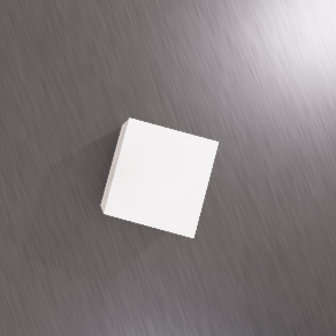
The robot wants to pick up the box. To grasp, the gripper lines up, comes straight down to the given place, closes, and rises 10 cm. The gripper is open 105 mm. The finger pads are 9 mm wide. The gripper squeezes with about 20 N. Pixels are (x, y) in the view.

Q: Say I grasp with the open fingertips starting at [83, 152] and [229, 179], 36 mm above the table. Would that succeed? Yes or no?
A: Yes
